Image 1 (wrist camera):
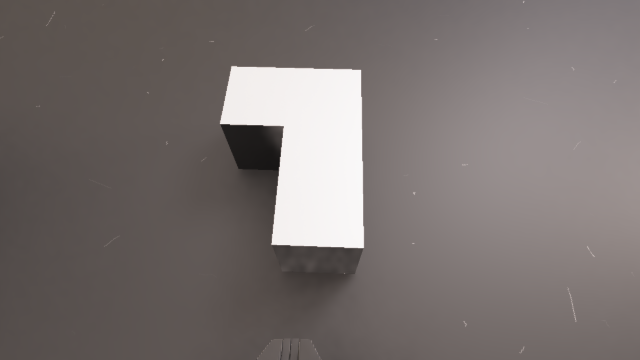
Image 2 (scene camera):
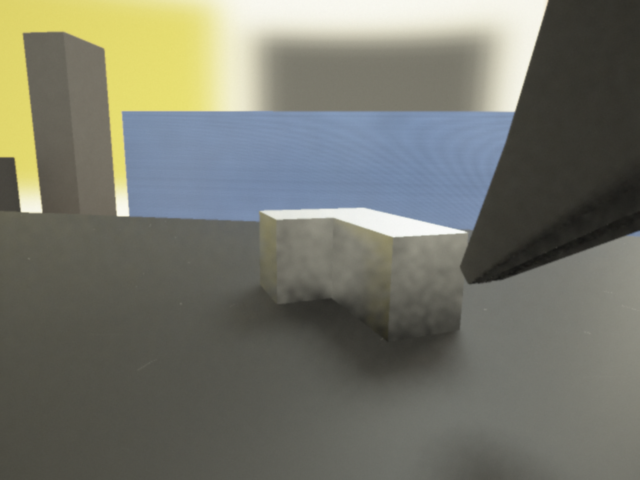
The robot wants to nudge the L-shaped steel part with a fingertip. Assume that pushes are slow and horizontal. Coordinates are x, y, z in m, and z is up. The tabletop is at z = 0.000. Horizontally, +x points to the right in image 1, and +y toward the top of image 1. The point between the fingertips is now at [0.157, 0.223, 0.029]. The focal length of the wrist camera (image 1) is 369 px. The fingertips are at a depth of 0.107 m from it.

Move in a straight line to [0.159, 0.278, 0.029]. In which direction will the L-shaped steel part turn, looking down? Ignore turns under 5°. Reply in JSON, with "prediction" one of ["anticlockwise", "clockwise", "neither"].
{"prediction": "neither"}

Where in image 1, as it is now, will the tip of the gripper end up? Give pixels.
[302, 179]

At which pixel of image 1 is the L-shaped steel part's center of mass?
[306, 157]

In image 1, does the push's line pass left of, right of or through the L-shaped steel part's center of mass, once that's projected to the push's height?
Through it
